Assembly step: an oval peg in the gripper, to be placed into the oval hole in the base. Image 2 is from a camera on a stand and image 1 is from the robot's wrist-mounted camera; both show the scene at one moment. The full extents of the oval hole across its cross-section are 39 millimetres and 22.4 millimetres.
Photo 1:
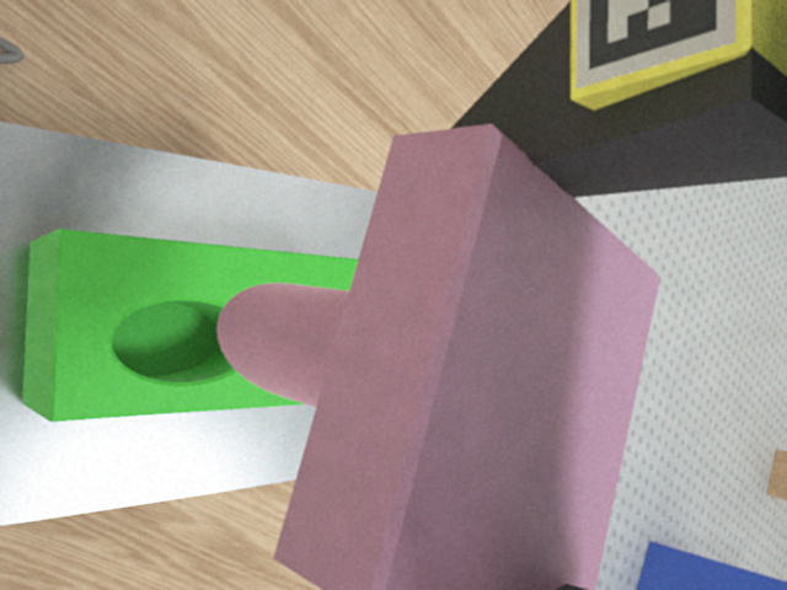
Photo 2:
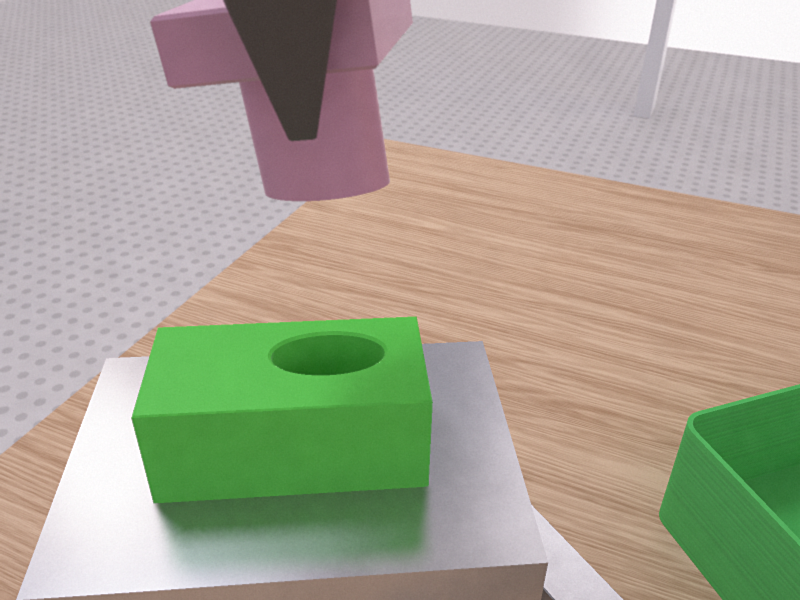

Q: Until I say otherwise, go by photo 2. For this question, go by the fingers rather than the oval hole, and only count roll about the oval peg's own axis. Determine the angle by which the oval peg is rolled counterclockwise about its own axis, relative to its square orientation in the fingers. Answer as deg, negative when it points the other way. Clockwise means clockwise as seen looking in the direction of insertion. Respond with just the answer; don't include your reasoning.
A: -14

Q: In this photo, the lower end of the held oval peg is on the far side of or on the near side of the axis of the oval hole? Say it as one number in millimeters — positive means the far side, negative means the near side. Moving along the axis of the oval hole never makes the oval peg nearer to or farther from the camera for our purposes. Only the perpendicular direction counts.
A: -2

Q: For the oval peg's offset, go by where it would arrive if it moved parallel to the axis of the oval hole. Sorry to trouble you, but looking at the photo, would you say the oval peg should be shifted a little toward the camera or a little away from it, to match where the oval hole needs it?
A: away

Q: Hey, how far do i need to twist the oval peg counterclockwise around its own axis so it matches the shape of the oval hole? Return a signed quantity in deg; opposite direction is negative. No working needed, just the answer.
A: 14

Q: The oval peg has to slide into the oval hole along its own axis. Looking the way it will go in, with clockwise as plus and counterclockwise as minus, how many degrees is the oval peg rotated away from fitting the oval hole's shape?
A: +14°

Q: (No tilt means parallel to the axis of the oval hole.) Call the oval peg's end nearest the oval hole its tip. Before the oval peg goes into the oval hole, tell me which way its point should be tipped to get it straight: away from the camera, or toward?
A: Away

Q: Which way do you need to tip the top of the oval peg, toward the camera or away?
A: toward

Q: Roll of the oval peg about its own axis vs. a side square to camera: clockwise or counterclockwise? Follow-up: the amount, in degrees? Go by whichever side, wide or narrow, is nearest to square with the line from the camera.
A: Clockwise, 18°

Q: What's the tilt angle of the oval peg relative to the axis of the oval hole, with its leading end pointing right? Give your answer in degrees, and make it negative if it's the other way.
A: 8

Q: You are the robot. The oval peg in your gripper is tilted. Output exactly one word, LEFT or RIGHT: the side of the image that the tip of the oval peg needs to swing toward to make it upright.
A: LEFT
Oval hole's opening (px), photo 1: (188, 341)
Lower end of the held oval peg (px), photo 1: (300, 343)
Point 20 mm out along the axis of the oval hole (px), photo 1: (218, 344)
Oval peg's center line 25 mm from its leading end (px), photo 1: (394, 364)
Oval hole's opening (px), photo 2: (328, 352)
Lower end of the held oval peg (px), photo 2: (326, 186)
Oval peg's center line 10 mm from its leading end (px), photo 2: (320, 154)
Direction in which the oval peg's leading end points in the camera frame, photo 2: [0.13, 0.87, 0.48]
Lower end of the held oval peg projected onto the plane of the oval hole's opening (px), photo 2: (334, 355)
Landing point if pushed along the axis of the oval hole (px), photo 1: (180, 333)

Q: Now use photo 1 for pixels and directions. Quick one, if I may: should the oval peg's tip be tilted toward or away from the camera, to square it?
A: Away

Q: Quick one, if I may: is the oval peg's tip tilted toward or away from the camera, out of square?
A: Toward
